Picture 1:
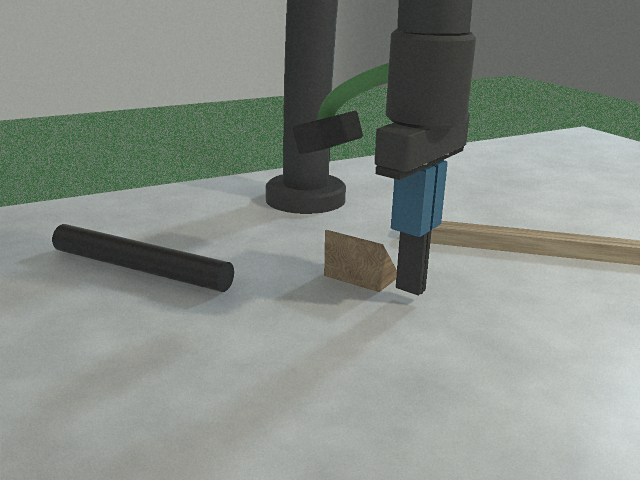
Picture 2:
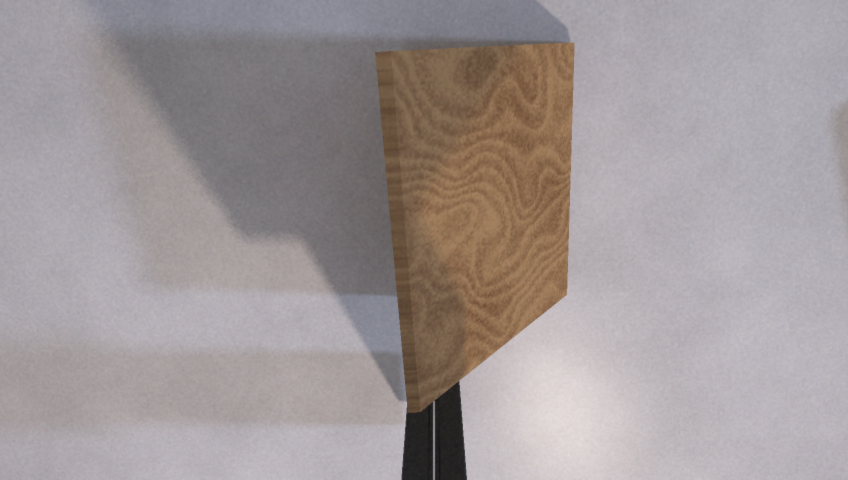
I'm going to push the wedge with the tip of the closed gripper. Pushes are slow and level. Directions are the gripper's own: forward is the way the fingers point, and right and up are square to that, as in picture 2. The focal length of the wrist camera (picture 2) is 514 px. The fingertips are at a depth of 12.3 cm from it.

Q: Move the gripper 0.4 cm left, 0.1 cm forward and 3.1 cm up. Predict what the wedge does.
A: It slides, and turns clockwise by about 10° (seen from above).
